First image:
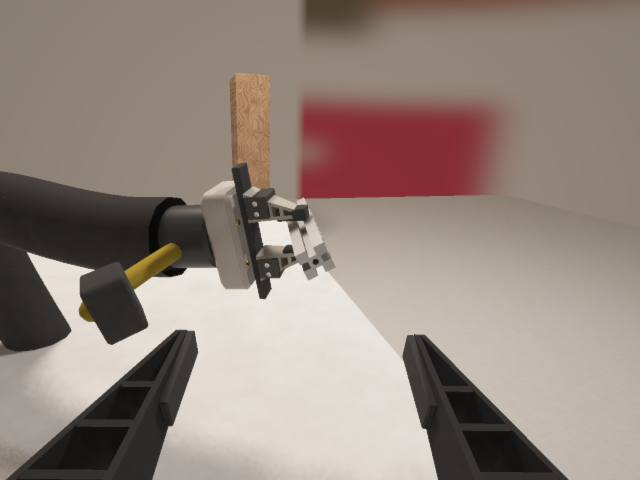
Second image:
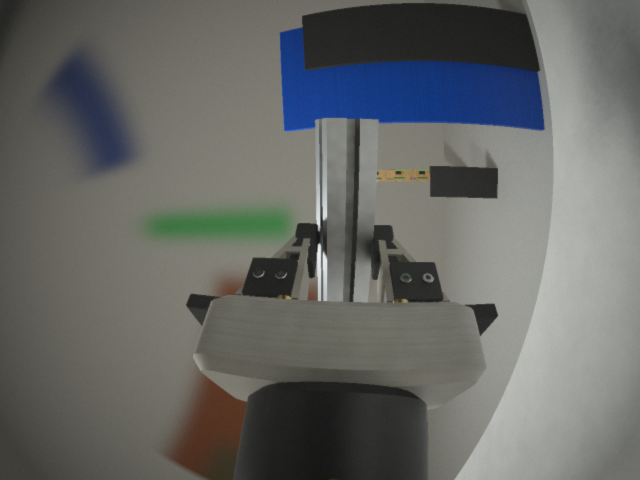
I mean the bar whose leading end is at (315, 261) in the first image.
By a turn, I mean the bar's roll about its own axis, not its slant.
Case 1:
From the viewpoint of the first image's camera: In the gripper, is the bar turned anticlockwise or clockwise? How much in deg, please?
Anticlockwise, 18°
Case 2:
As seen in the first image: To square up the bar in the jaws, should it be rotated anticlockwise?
No
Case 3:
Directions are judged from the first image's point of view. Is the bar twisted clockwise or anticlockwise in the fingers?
Anticlockwise
